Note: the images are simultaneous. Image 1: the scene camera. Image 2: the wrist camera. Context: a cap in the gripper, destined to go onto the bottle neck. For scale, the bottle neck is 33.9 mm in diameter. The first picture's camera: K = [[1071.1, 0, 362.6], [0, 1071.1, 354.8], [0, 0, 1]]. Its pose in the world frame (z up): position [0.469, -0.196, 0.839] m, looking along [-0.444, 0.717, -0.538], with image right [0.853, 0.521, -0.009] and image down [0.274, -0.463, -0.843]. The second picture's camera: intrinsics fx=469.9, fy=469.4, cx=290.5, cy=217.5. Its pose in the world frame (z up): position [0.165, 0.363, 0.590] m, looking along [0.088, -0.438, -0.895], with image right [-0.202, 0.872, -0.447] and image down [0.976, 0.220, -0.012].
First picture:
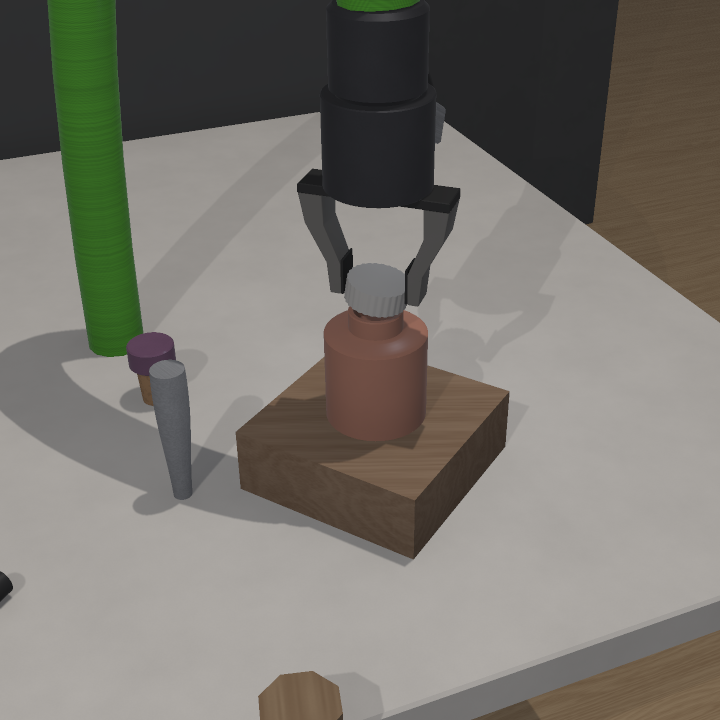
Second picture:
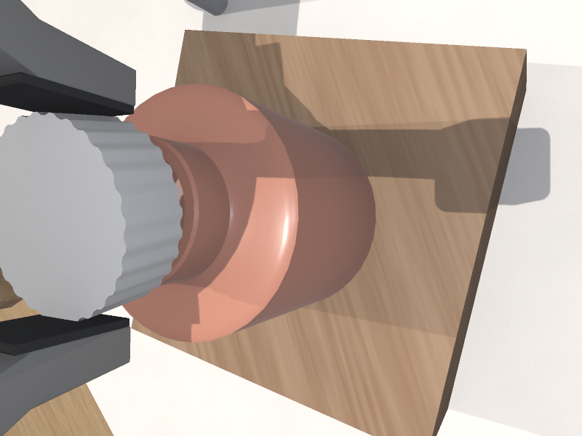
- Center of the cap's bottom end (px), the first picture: (375,299)
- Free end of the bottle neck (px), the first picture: (375,309)
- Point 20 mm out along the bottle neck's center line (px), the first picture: (375,280)
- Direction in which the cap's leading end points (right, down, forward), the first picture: [-0.14, 0.80, 0.58]
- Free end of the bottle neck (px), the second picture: (134,211)
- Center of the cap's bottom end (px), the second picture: (109,210)
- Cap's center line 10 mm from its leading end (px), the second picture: (67,217)
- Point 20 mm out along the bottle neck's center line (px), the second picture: (52,208)
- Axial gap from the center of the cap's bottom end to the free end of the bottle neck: 6.9 mm
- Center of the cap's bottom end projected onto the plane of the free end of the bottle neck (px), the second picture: (134,211)
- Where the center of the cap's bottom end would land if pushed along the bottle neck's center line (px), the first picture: (375,309)
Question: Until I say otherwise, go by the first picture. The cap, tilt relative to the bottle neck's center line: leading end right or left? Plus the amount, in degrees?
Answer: 8° left
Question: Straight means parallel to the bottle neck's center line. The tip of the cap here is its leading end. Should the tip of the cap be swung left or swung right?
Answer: It should be swung right.
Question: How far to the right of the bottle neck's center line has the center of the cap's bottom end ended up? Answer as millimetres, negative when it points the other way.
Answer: -0.1
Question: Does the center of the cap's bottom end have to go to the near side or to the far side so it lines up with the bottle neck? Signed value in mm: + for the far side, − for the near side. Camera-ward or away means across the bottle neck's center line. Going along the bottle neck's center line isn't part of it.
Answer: 0.1
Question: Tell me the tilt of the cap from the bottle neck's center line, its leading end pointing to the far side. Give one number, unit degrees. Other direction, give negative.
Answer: 3
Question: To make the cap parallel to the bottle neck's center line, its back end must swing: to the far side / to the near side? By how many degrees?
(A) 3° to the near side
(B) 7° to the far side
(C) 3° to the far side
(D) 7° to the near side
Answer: C
